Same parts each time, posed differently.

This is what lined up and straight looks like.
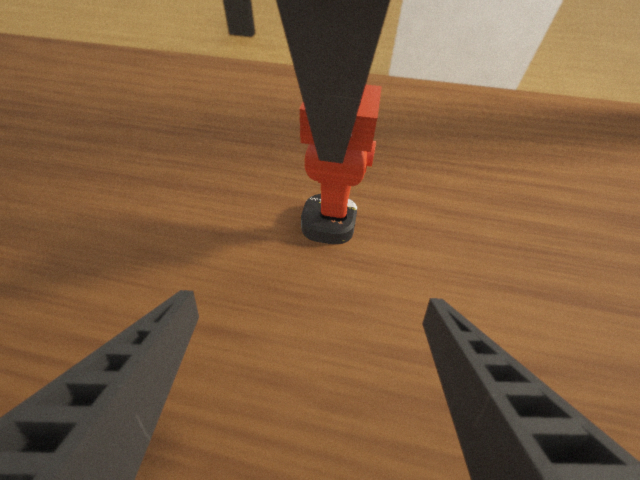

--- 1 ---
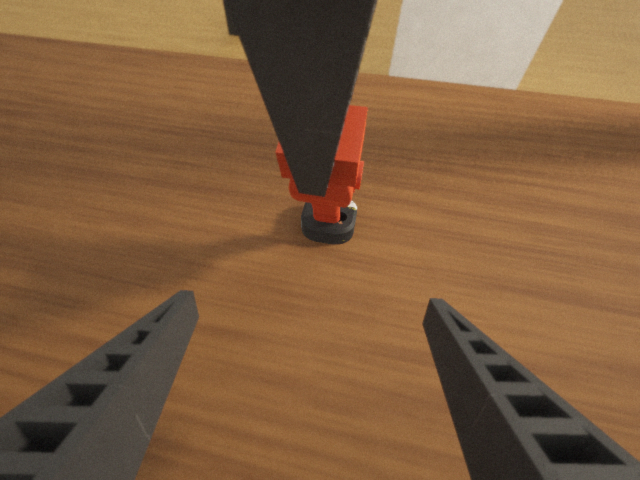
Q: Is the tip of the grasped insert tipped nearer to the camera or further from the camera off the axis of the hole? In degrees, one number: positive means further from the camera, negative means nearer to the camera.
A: 14
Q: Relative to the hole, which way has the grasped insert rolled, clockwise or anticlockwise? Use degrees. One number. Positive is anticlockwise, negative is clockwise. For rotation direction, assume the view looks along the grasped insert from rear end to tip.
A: 0
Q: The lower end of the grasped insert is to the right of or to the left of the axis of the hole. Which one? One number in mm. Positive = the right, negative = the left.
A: -4
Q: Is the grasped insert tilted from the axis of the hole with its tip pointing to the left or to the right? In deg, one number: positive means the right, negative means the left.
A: 3
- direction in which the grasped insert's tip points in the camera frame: [0.04, 0.42, 0.91]
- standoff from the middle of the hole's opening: 2 mm

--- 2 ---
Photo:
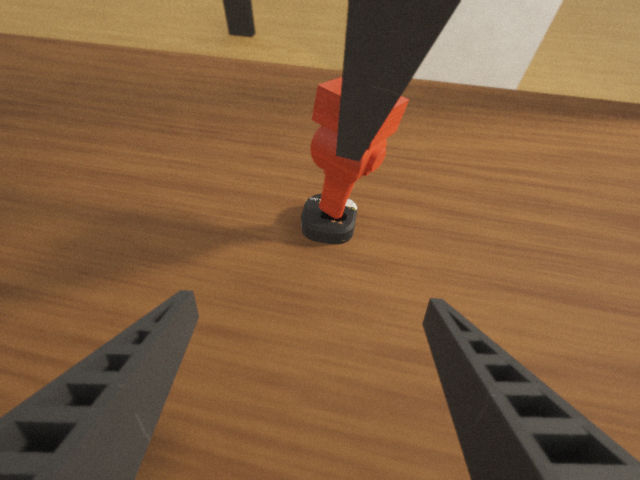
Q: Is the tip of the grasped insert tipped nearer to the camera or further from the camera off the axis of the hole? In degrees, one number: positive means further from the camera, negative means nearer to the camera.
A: -5
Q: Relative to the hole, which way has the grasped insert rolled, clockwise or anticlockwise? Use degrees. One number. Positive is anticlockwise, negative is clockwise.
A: -25
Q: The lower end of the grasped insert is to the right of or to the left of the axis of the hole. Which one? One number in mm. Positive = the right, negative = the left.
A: -2
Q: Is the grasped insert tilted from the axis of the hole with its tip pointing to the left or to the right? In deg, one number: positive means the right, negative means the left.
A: -9
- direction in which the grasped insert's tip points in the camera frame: [-0.19, 0.67, 0.72]
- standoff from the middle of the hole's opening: 3 mm

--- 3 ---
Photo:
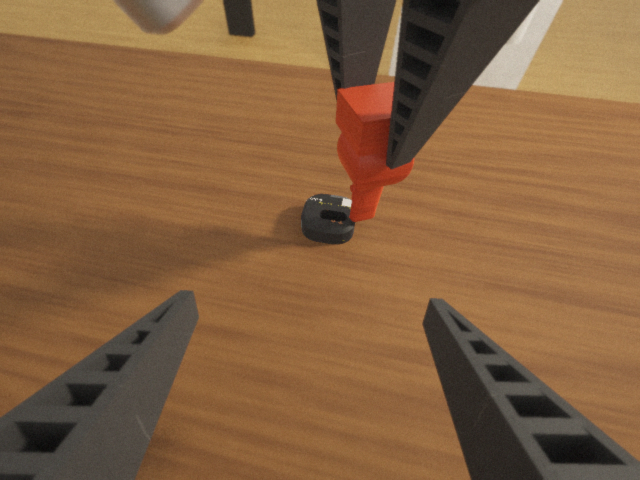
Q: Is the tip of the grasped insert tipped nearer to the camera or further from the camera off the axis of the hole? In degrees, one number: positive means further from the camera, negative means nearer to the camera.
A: 0
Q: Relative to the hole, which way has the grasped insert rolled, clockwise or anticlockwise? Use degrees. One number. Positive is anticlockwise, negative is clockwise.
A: 29
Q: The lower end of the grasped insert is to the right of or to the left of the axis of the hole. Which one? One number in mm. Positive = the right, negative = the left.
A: 16
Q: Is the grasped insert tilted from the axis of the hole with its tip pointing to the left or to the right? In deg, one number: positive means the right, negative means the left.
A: 0
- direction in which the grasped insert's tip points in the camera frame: [-0.02, 0.63, 0.78]
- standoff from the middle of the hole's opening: 3 mm

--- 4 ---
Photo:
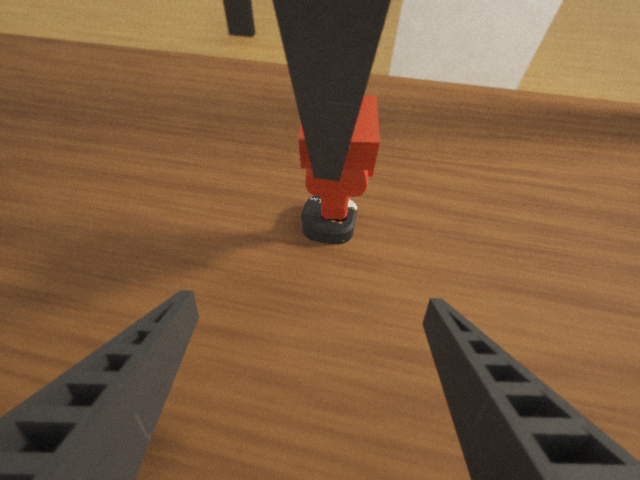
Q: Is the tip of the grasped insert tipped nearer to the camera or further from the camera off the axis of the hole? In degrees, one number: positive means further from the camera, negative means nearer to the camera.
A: 10
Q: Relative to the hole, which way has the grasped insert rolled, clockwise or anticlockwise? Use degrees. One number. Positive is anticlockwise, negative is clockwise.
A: 8
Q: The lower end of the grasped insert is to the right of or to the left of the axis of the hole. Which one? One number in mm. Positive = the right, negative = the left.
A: 0
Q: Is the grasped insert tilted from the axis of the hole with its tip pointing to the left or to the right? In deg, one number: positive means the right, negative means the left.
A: 1
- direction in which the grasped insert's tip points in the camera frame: [0.01, 0.49, 0.87]
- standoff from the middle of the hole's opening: 1 mm

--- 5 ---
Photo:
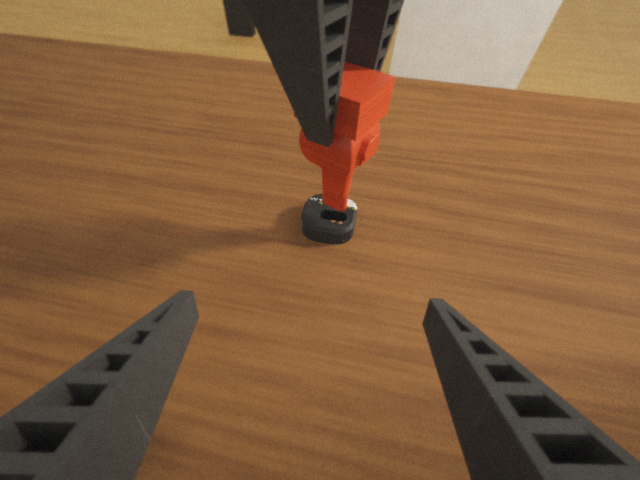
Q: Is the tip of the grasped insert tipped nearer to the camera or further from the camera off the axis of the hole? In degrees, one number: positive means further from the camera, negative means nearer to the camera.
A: 0
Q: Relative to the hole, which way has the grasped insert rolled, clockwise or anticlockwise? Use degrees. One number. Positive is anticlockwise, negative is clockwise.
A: -24
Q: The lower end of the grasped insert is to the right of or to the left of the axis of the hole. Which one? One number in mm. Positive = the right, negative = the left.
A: 0
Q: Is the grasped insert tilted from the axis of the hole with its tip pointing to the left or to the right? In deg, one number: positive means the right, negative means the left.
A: 0
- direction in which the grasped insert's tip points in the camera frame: [-0.02, 0.63, 0.78]
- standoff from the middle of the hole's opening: 9 mm

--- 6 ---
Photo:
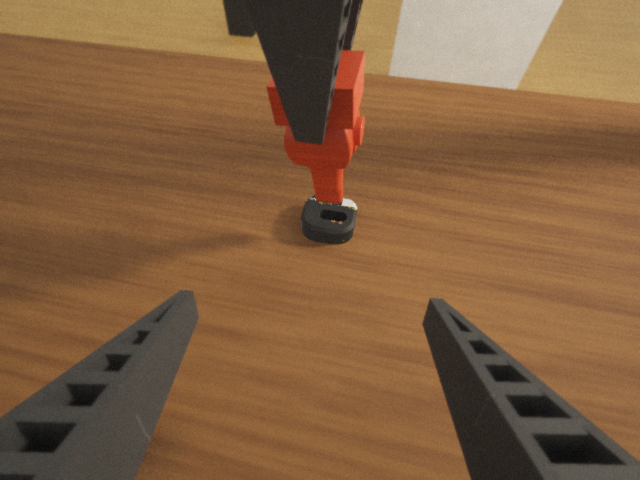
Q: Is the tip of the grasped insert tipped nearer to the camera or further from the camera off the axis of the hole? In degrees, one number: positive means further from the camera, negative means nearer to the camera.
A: 4
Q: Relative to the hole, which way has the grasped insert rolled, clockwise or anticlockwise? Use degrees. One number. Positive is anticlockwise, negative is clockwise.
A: -2
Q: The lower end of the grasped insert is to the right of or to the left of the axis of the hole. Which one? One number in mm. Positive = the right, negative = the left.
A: -3
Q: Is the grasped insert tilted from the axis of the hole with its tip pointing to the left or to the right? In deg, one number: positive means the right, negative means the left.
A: 6
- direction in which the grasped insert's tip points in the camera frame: [0.09, 0.57, 0.81]
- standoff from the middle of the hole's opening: 16 mm

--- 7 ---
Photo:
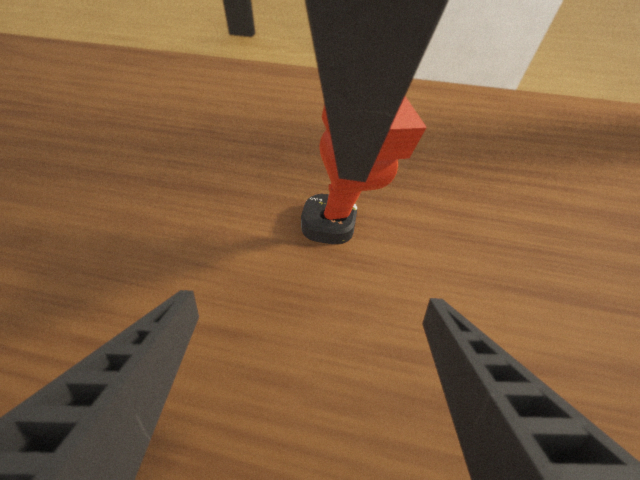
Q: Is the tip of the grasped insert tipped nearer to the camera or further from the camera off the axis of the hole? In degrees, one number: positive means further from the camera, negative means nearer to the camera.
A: 6
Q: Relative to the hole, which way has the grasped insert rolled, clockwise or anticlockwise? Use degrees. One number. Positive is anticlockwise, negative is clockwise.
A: 28
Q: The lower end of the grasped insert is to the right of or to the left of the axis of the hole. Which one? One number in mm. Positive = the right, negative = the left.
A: 2
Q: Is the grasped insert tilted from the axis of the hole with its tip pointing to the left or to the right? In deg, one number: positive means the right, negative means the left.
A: -9
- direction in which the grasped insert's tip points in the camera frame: [-0.17, 0.53, 0.83]
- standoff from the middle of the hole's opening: 6 mm
